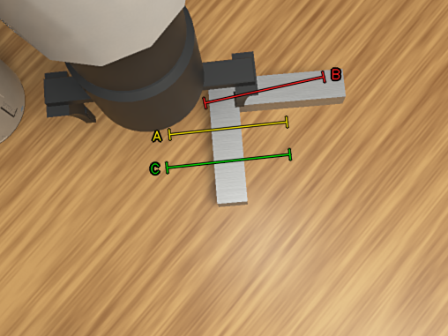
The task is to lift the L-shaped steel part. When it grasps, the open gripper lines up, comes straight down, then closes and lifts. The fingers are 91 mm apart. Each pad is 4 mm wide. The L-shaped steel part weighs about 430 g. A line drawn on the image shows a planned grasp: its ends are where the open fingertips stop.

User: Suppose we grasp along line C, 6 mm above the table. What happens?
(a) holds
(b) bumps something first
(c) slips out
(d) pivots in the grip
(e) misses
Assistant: a
